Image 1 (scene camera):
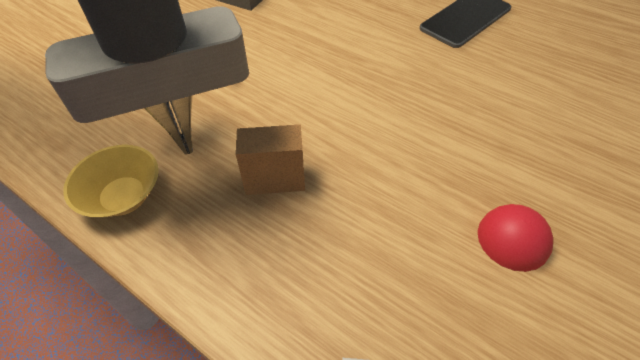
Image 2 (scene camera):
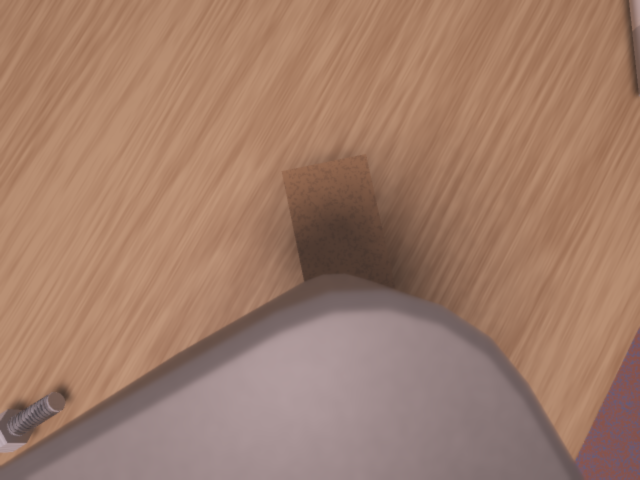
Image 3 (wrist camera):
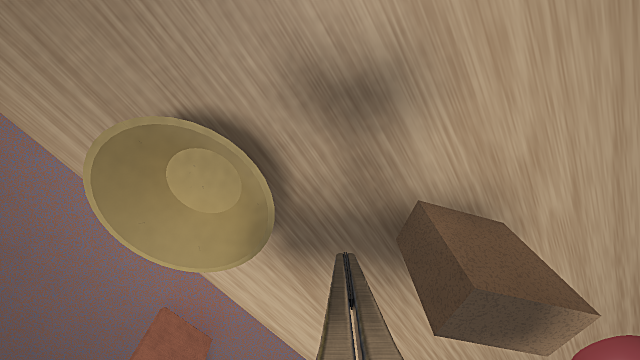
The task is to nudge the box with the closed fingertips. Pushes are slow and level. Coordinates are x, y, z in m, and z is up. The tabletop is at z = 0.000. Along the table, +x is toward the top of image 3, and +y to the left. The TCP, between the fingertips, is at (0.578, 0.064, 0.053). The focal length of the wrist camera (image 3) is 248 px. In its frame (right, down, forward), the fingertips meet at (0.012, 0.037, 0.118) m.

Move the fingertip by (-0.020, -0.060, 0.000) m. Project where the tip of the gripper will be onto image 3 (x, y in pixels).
(460, 285)

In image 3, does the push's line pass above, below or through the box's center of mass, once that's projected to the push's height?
Through it

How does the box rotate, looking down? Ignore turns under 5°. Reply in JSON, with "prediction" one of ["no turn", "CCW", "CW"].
{"prediction": "no turn"}

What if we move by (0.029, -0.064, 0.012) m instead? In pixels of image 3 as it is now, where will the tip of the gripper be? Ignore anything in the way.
(520, 224)
